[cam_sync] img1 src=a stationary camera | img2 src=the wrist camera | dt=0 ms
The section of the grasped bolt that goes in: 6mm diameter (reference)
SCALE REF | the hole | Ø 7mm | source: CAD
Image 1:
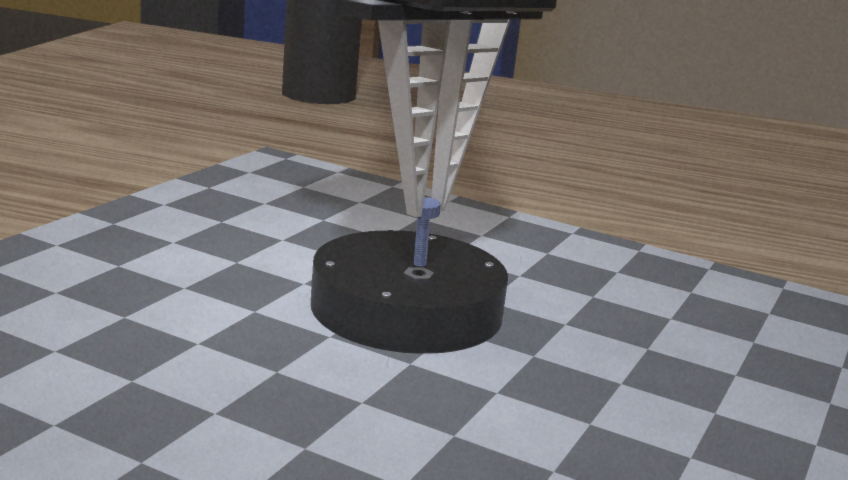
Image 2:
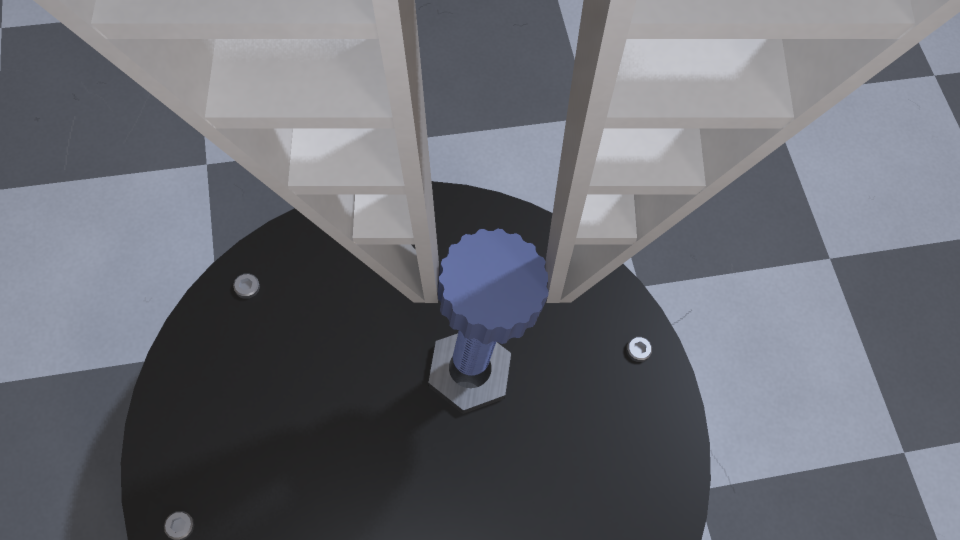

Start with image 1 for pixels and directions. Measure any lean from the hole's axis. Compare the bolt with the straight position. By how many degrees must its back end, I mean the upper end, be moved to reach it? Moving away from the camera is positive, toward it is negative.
+2°
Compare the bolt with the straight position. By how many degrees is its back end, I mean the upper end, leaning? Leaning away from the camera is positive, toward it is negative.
-2°
